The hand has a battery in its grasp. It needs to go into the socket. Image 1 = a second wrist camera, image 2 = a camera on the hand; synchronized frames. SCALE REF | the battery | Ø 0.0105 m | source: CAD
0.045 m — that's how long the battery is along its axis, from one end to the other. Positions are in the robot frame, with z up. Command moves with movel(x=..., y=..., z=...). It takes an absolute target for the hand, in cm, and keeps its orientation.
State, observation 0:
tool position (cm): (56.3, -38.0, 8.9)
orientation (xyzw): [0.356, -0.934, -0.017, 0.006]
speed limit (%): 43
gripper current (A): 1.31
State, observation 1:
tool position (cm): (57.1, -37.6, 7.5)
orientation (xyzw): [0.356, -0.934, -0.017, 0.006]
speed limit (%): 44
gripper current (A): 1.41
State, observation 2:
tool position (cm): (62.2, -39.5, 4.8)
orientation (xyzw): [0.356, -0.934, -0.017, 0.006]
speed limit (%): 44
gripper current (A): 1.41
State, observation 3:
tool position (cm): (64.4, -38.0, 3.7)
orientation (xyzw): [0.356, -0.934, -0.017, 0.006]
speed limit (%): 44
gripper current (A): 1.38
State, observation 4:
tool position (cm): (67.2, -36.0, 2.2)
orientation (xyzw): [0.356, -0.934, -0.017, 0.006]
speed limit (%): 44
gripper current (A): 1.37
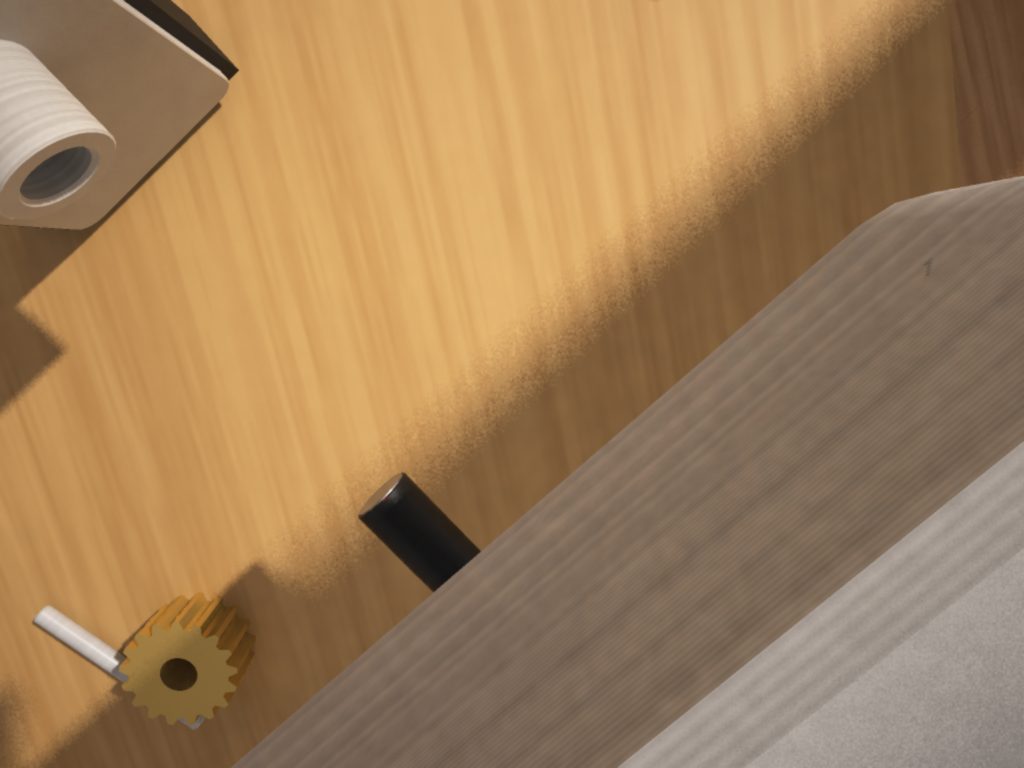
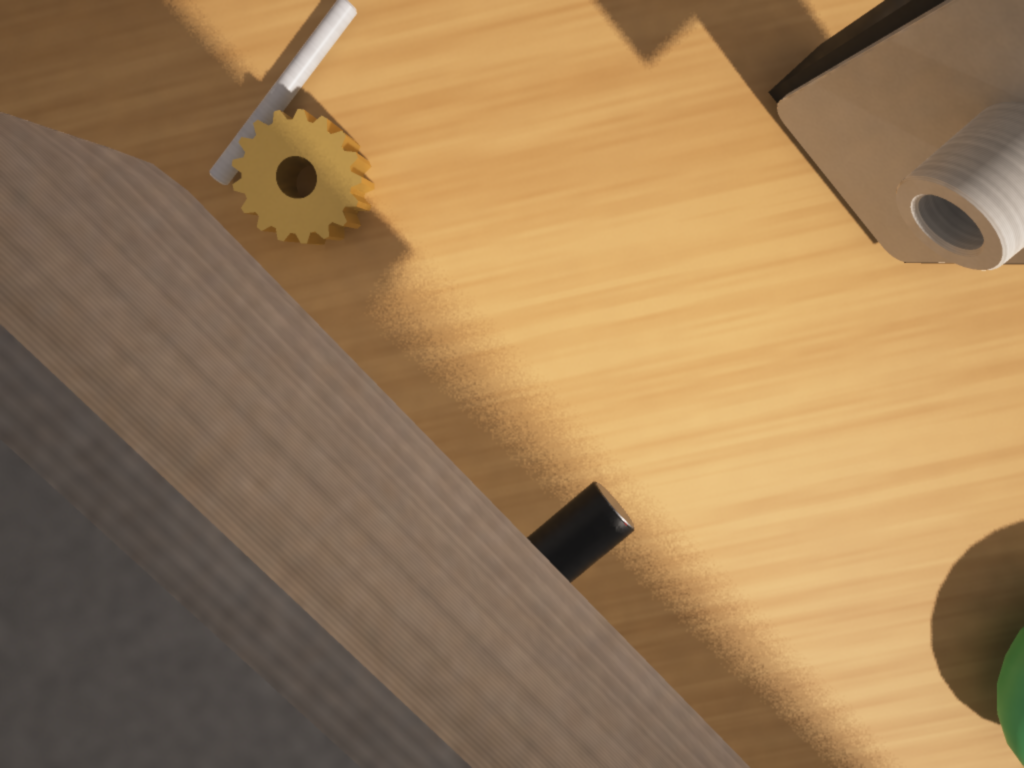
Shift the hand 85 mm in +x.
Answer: movel(x=75.7, y=-36.0, z=2.2)
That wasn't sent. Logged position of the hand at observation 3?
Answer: (64.4, -38.0, 3.7)
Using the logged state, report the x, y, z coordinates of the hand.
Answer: (67.2, -36.0, 2.2)
